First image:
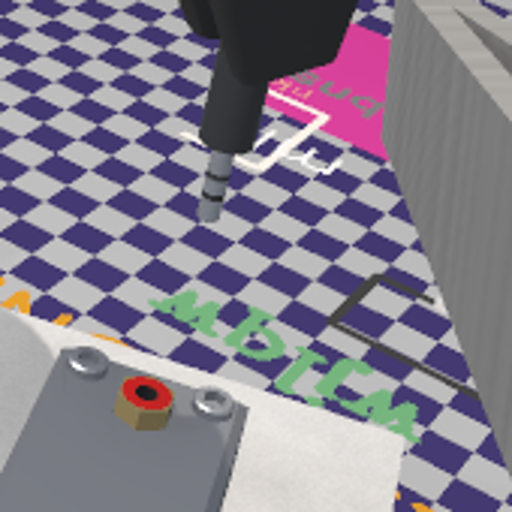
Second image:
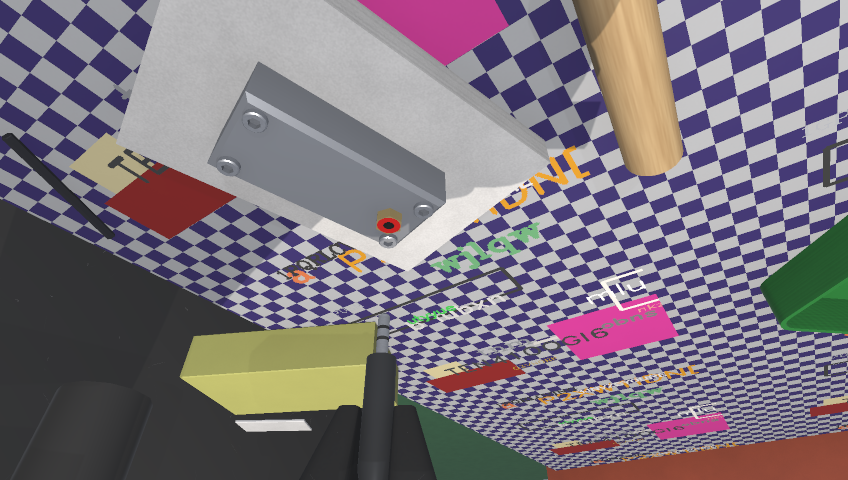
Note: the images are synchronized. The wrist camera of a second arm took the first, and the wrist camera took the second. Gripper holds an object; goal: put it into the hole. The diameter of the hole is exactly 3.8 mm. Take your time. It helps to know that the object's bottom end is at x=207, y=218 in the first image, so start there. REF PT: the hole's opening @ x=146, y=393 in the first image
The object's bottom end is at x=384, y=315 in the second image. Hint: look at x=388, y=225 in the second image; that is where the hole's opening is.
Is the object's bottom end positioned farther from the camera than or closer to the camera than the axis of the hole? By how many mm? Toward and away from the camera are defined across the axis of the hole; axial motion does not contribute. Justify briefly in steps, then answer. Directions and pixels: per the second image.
The second image: tip at x=384, y=315, hole at x=388, y=225
The first image: tip at x=207, y=218, hole at x=146, y=393
Let g be the gap along the axis, d the offset away from the second image's camera, and s the offset to the right in the second image
s ≈ 0.4 mm
In the second image it looks 27.1 mm out along the axis: 0.76 g + 0.65 d = 27.1
In the first image it looks 2.9 mm across the axis (right is positive): 0.89 d - 0.45 s = 2.9
Solving: g = 32.7 mm, d = 3.5 mm
So: 3.5 mm farther
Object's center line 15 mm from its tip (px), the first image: x=227, y=134
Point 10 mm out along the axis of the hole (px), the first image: x=158, y=342
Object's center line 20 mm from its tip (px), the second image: x=380, y=379
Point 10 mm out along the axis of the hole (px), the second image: x=387, y=248
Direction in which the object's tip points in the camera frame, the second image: [0.00, -0.78, 0.63]
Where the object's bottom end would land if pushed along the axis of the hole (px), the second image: x=389, y=232
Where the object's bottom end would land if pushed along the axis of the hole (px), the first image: x=166, y=390
